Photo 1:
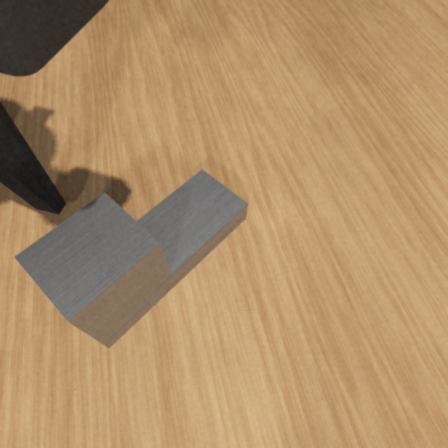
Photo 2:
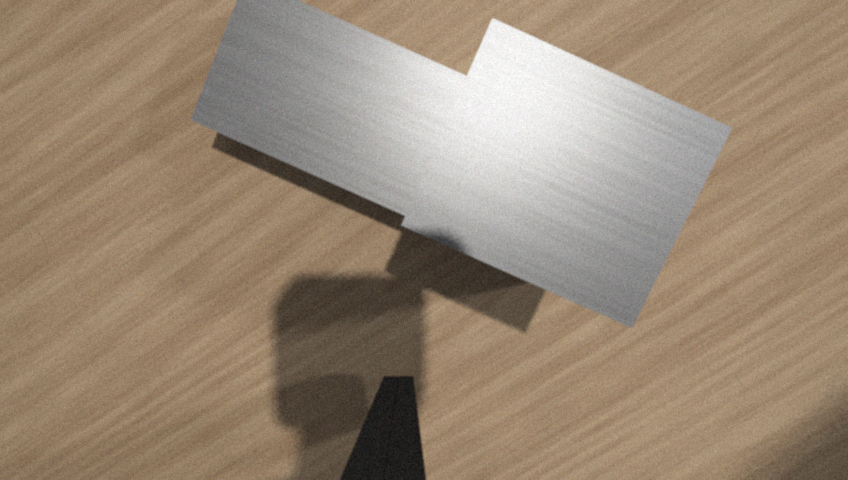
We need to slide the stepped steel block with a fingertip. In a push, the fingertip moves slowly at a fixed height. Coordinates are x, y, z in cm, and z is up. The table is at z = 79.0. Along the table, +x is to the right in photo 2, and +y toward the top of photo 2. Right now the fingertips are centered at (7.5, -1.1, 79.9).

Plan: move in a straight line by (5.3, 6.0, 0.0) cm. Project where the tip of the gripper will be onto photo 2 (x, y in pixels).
(586, 196)

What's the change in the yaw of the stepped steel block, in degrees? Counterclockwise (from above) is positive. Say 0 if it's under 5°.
31
